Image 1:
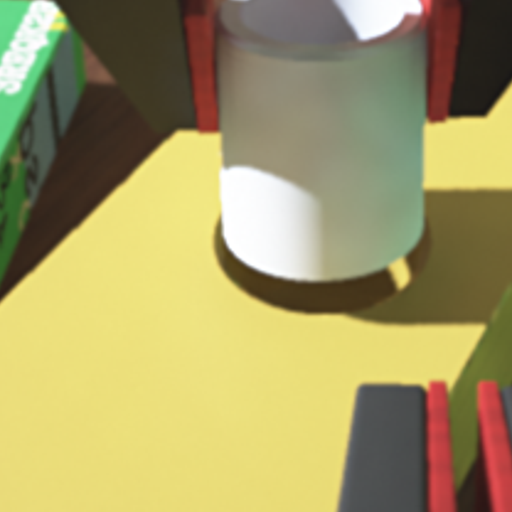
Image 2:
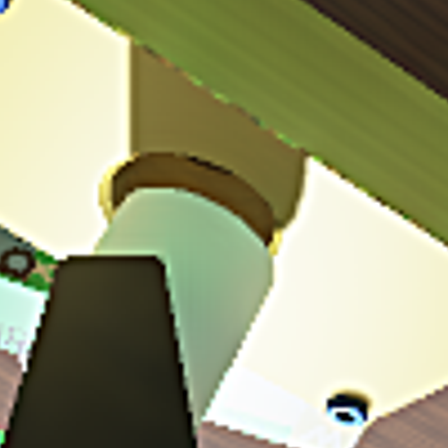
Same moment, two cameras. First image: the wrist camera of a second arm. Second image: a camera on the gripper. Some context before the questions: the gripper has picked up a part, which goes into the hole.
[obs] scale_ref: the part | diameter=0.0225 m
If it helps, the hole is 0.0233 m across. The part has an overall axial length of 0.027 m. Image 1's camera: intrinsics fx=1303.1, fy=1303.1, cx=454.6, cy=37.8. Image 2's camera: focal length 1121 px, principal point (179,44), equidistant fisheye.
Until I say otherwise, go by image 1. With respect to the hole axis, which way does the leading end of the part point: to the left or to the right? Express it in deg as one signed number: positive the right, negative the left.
2

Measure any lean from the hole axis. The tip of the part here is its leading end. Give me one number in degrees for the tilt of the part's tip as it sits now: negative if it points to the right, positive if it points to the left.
-2°

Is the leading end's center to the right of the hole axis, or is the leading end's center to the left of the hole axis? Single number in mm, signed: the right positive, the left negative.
0.1

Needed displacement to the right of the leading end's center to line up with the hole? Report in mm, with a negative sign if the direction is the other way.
-0.1

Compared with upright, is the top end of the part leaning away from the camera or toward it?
away

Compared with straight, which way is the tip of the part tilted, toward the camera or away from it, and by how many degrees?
Toward the camera, 9°

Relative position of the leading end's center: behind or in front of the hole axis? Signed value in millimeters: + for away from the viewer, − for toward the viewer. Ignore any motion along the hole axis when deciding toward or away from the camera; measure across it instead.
-2.3
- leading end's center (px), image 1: (324,222)
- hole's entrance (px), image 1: (323,235)
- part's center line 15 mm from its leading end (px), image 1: (322,106)
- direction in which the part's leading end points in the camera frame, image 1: [-0.03, 0.91, 0.42]
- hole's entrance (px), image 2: (188,218)
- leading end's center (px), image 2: (196,247)
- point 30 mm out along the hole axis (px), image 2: (116,408)
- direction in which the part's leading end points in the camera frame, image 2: [0.44, -0.64, 0.64]
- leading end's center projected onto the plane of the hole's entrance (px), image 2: (205,222)
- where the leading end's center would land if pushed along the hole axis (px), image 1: (323,249)
